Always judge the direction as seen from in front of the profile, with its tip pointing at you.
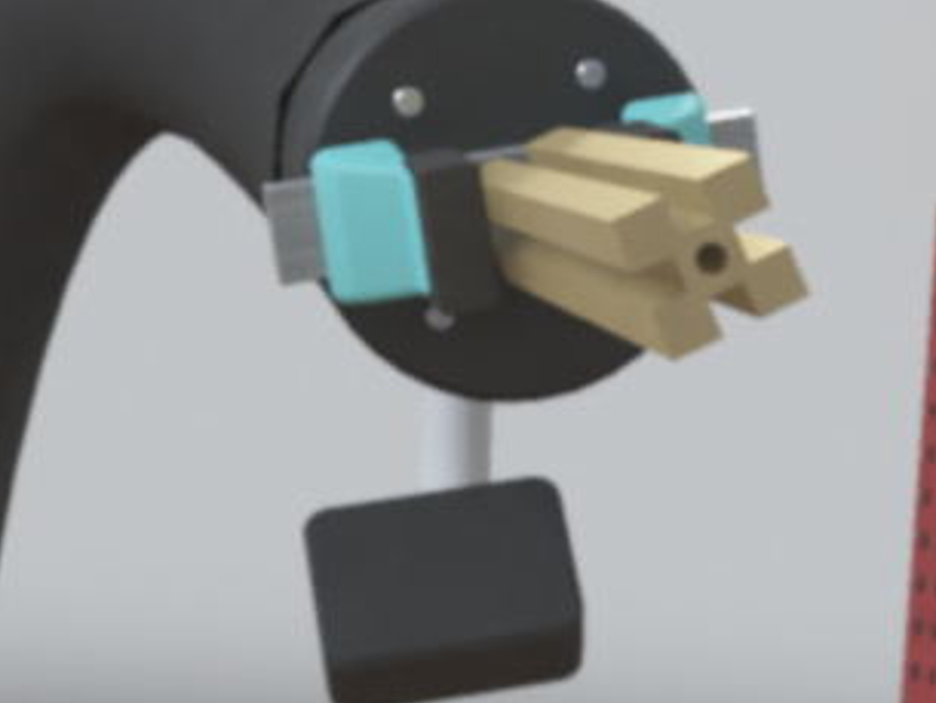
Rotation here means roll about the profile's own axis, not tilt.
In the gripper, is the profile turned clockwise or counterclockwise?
counterclockwise
